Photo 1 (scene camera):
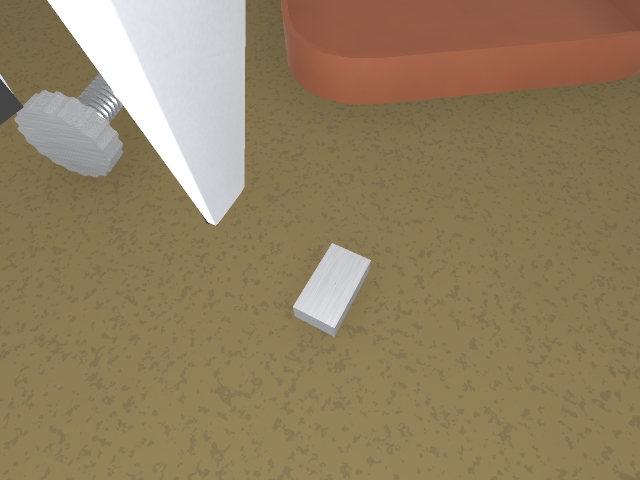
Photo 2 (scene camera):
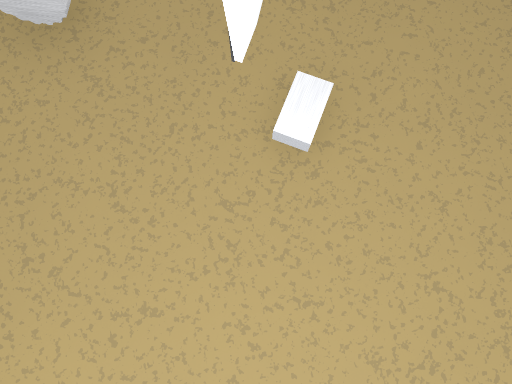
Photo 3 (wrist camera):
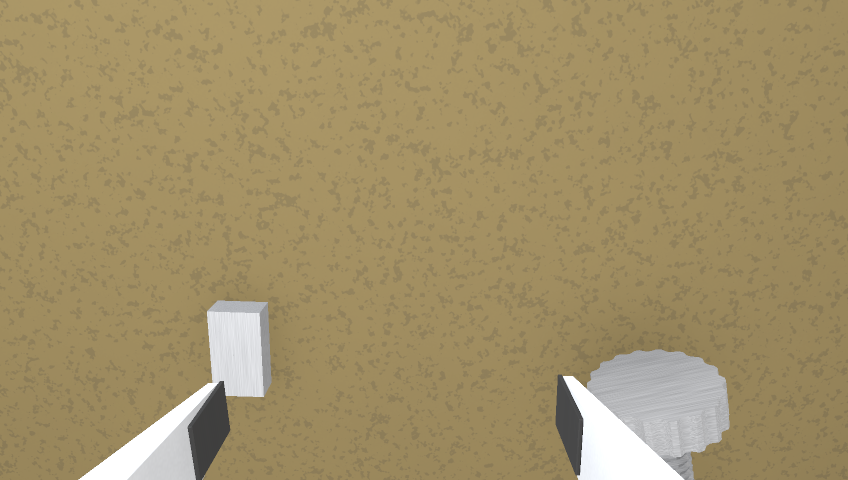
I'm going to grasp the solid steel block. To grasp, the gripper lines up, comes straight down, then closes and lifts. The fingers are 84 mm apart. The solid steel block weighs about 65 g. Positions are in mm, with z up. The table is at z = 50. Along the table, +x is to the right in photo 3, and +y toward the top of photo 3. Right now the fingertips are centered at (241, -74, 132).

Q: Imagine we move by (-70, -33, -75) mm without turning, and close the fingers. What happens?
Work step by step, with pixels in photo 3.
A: Open fingertips: (129, 372) and (335, 368)
Their height above the table: 7 mm
Way in: clear.
The fingers overlap it by 4 mm from their tips.
Width at the pads: 20 mm
Once gripped, the pads press on it head-on.
Weight: about 65 g
Center of mass: (240, 348), 9 mm horizontally from the middle of where it's gripped
The pads can hold that.
Answer: It's held firmly, and lifts cleanly.
